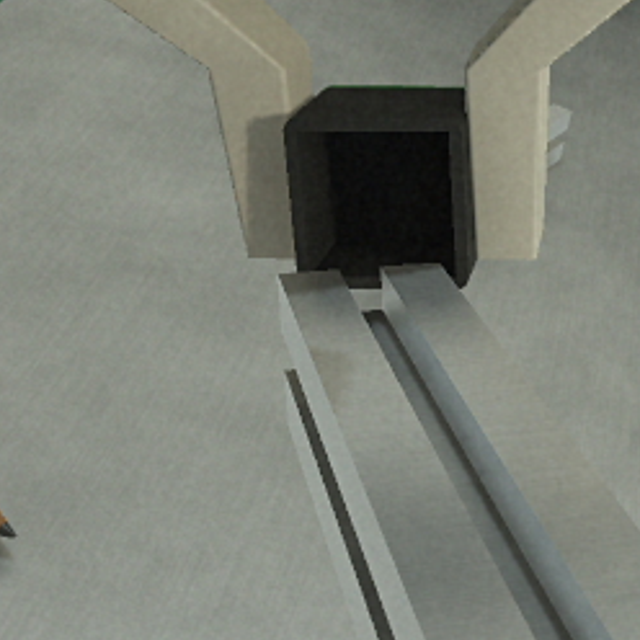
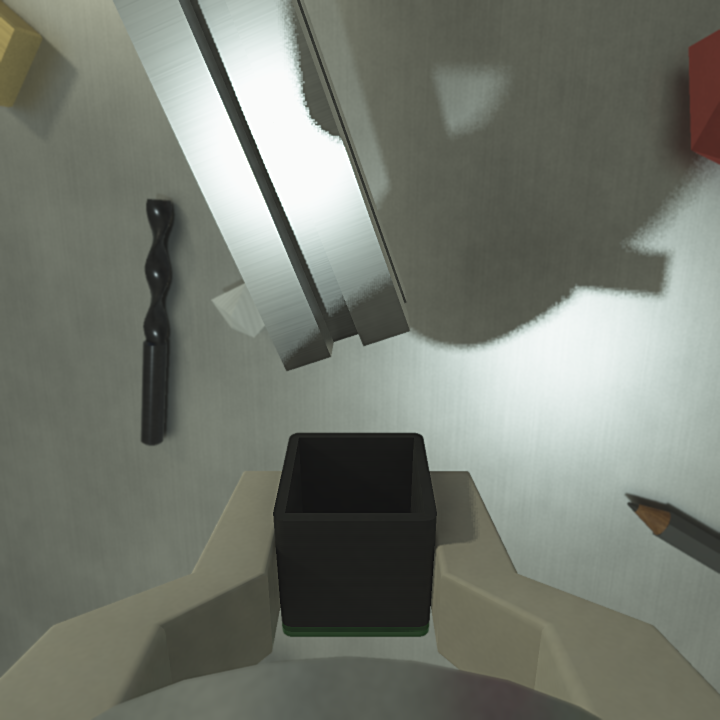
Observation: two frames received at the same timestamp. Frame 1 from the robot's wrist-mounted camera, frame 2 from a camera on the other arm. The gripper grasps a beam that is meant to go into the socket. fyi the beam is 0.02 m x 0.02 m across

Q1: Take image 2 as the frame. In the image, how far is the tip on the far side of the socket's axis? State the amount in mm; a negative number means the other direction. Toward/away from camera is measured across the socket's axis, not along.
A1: 12.6
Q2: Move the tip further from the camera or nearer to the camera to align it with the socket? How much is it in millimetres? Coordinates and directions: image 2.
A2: nearer, 12.6 mm
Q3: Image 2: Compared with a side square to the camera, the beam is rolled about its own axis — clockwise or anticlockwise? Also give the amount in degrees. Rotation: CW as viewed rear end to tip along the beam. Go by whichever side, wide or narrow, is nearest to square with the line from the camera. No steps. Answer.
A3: clockwise, 11°
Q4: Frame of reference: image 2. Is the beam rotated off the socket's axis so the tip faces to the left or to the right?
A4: right
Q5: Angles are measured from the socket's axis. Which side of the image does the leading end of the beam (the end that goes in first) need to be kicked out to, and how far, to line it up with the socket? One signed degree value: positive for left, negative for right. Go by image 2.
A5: 20°
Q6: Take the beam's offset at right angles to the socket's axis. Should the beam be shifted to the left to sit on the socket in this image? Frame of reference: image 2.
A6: No
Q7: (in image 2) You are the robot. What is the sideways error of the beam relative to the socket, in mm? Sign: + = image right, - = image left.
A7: -0.7 mm
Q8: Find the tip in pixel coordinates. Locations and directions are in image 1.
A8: [363, 343]
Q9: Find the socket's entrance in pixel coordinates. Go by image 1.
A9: [377, 205]
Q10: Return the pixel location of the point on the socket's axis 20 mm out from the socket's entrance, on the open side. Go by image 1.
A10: [348, 248]
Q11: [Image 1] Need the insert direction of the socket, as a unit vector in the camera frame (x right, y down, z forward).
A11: [0.01, -0.39, 0.92]
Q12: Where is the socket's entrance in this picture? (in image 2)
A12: [355, 471]
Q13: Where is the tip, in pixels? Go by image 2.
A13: [350, 326]
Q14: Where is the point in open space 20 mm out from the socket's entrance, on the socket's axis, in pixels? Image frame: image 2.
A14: [355, 358]
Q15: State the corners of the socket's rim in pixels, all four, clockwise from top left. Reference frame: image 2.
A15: [298, 437], [413, 437], [425, 512], [285, 512]
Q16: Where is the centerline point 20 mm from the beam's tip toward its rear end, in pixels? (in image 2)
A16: [304, 212]
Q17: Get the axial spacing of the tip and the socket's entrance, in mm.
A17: 20.0 mm
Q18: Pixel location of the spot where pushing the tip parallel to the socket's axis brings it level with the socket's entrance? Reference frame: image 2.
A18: [351, 430]
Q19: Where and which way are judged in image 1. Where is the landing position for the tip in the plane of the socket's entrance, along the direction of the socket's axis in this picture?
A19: [391, 294]
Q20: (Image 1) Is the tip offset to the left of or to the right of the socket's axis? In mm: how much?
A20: right, 0.9 mm
